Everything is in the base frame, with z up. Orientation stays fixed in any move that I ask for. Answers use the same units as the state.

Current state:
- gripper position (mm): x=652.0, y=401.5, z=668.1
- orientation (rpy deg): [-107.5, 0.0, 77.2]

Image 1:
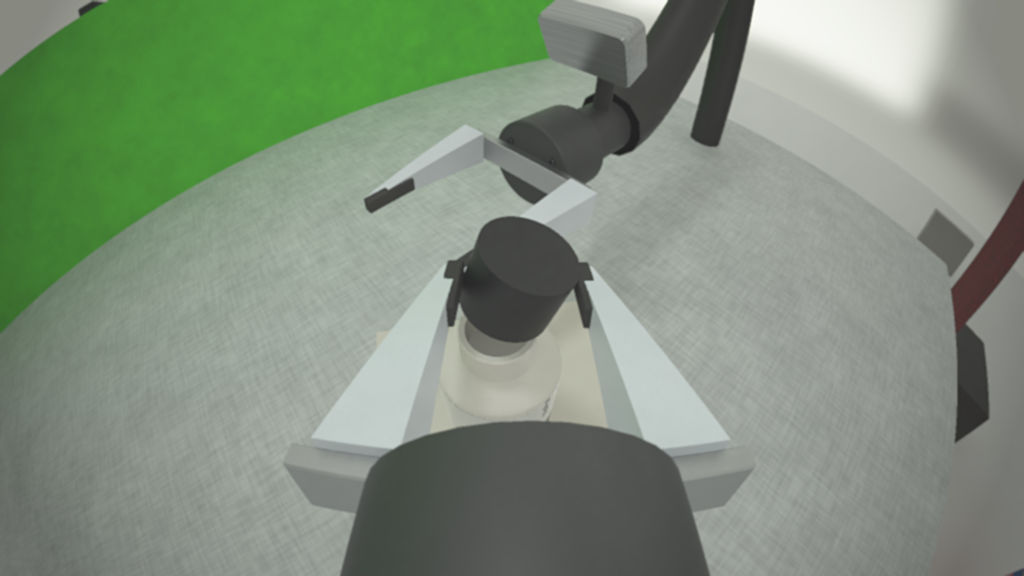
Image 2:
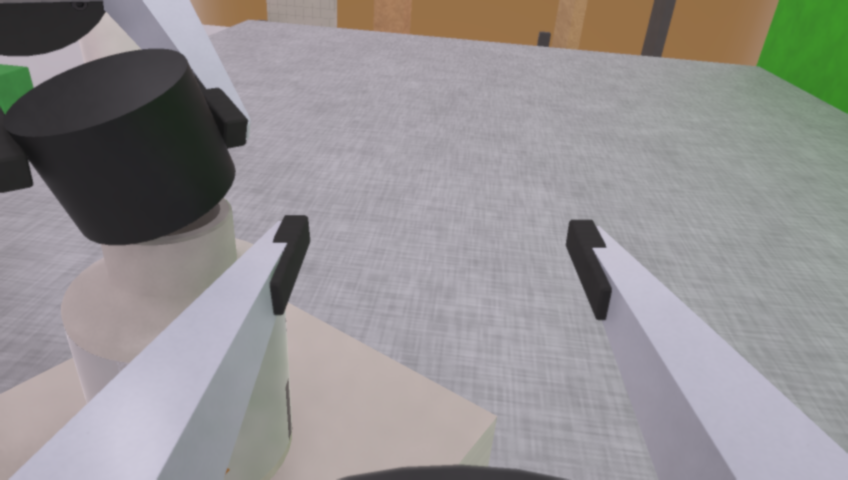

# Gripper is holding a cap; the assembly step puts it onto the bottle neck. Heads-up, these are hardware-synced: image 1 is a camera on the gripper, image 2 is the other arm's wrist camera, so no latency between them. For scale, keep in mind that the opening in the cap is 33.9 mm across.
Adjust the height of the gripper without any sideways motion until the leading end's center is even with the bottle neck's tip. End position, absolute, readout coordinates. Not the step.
x=652.0, y=401.5, z=659.4
